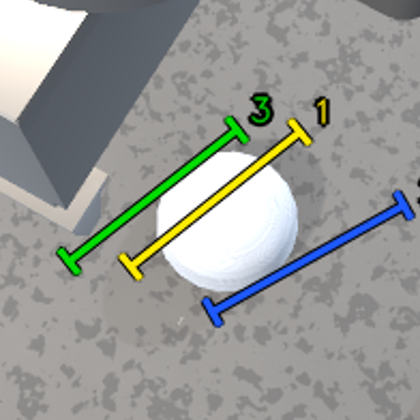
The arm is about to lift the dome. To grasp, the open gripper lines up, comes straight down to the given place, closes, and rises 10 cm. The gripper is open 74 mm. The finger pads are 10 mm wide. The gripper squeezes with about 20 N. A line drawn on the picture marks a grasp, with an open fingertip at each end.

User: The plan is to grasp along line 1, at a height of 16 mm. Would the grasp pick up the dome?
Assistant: No
